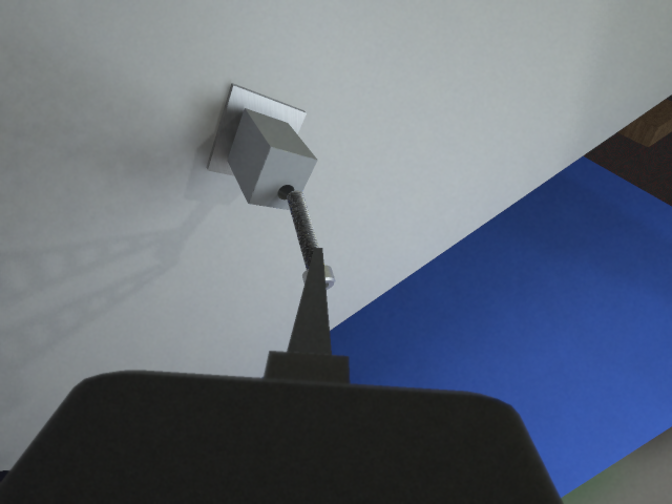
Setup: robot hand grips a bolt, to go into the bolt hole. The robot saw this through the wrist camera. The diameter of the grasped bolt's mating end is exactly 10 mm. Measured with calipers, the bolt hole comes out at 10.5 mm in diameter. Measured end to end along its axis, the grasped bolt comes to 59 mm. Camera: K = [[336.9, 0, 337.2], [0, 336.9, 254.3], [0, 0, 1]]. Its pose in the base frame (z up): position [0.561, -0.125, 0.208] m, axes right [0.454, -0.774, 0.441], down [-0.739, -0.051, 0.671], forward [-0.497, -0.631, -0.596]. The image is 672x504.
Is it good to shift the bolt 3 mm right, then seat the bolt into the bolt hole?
Not yet. That move goes the wrong way. Swing the bolt's back end 13 degrees right and 9 degrees towards the camera, pivoting on its leading end. Shift the bolt 3 mm left. Then slide it straight in.

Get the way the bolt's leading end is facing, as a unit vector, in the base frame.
[0.28, -0.02, -0.96]

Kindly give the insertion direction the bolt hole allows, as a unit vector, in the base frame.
[0.00, 0.00, -1.00]

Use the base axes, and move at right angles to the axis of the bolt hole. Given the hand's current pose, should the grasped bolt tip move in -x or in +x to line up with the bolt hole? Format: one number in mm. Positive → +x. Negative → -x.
-2
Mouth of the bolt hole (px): [286, 192]
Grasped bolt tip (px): [294, 195]
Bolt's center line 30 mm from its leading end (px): [307, 239]
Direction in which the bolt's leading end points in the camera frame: [-0.28, -0.85, 0.45]
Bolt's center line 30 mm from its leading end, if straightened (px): [315, 228]
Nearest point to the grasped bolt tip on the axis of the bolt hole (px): [289, 198]
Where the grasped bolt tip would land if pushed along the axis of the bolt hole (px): [291, 189]
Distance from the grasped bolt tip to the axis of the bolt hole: 3 mm
